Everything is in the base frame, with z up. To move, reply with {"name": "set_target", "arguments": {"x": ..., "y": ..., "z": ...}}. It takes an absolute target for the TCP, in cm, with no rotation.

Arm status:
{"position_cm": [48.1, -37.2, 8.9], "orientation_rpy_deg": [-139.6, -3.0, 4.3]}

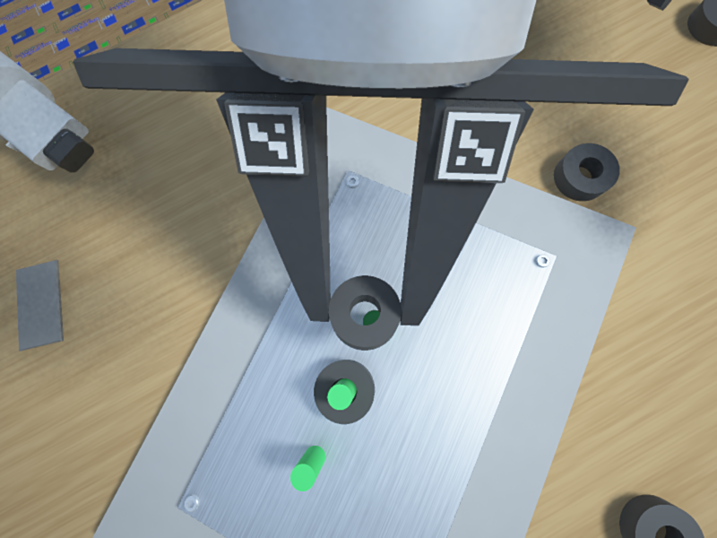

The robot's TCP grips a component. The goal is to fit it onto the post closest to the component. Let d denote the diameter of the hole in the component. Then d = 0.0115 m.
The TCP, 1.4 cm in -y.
{"name": "set_target", "arguments": {"x": 48.1, "y": -38.6, "z": 8.9}}
